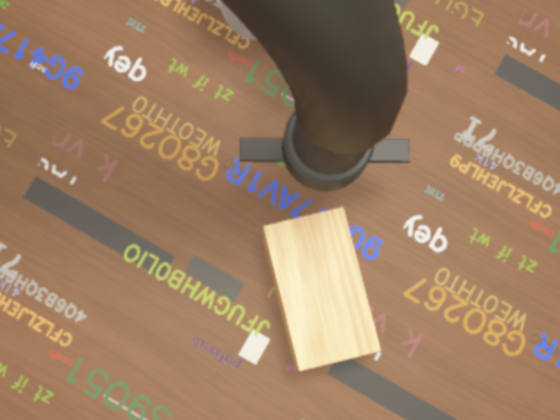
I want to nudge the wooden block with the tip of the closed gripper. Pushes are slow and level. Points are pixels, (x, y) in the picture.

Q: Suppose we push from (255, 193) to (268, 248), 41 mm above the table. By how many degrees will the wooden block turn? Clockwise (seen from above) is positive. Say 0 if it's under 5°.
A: -10
